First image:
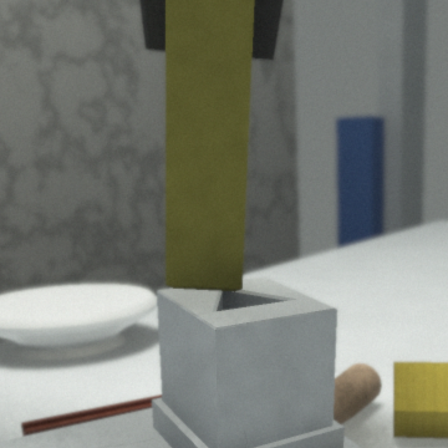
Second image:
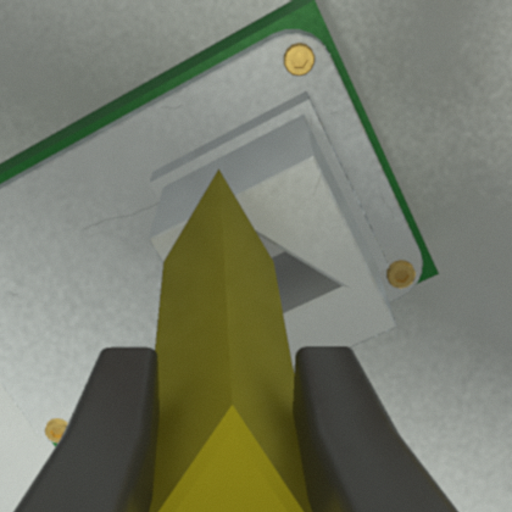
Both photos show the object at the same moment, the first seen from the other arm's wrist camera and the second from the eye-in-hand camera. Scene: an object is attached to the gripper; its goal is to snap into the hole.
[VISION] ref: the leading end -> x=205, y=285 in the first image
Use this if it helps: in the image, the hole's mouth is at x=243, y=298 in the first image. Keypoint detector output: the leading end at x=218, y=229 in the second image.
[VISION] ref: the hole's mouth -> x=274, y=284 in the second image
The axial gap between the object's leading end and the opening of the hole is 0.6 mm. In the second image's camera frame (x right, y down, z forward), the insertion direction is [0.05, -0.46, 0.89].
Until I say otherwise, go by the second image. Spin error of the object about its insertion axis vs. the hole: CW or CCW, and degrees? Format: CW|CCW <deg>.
CW 28
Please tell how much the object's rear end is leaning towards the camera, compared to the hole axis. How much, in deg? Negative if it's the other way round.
-1
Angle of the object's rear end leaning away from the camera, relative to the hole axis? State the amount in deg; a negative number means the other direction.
1
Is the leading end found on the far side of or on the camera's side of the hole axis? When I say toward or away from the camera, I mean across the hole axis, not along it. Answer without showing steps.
camera's side
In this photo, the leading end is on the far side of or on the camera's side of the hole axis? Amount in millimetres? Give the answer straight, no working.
camera's side, 10.1 mm
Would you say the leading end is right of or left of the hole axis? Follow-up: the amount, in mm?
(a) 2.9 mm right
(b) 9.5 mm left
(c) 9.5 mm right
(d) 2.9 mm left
b
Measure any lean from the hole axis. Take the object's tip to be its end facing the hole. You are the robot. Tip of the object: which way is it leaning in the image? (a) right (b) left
b
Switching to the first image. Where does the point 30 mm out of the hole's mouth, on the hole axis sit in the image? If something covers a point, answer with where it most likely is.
x=242, y=167
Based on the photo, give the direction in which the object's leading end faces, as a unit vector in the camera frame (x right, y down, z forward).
[-0.08, 0.94, 0.33]
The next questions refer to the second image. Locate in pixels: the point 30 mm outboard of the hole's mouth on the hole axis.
x=280, y=369
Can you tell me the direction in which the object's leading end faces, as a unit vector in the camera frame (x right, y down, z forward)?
[0.00, -0.47, 0.88]
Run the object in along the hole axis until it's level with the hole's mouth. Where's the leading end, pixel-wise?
x=218, y=228
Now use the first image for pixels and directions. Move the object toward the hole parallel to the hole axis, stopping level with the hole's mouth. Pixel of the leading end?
x=205, y=287
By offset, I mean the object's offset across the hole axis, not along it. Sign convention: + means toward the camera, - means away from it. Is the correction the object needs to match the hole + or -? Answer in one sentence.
The correction is +.
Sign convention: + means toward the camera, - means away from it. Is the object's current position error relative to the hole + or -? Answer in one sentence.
The error is -.
